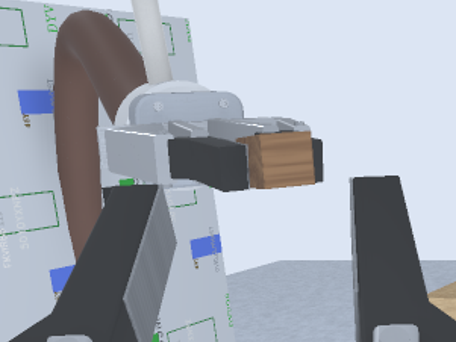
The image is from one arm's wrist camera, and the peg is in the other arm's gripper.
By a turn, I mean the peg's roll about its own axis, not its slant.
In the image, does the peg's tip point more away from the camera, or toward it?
Toward

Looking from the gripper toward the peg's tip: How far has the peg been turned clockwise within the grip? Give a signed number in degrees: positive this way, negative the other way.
0.0

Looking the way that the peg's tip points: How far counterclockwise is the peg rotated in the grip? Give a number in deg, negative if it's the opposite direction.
0.0
